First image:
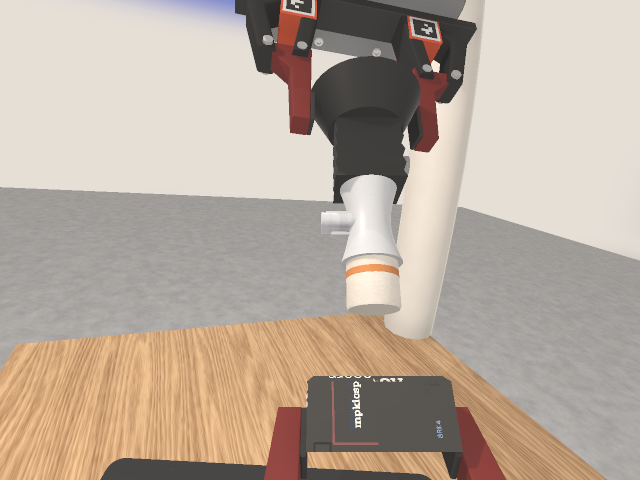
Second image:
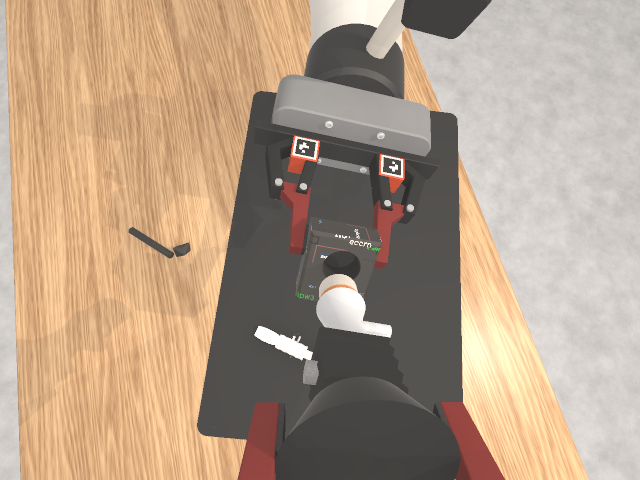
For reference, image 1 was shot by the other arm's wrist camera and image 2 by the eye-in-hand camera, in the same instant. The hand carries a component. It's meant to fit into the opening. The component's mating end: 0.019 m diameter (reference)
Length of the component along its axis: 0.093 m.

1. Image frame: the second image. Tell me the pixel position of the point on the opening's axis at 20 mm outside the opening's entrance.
[344, 288]
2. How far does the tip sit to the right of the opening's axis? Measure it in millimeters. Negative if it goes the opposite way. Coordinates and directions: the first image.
4.6
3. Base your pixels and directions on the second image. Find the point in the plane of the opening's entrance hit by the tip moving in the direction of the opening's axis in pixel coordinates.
[334, 264]
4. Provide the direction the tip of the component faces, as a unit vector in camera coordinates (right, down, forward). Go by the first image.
[-0.01, 0.92, -0.39]
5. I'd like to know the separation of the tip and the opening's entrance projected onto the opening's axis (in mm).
24.3 mm
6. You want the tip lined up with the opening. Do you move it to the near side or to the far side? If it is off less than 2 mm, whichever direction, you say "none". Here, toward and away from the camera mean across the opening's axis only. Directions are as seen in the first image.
none
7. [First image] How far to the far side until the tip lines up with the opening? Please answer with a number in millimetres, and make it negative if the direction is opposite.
0.9
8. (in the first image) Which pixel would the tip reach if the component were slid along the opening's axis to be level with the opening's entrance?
[379, 383]
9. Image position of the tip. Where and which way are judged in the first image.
[373, 310]
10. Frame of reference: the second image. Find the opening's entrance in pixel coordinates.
[341, 267]
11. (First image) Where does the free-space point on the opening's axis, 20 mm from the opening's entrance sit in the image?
[361, 323]
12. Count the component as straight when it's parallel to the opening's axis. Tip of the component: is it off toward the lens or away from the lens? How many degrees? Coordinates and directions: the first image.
Away from the lens, 6°
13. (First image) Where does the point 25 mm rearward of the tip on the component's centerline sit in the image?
[370, 243]
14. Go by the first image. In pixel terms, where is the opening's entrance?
[365, 384]
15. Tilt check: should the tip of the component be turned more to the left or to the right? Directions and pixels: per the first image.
right
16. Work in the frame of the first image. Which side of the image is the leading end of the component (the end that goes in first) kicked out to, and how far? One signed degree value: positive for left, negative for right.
2°
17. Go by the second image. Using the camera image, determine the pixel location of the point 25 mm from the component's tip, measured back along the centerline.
[342, 319]
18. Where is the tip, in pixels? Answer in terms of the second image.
[337, 289]
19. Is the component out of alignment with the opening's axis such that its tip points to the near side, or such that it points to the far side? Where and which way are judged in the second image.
far side
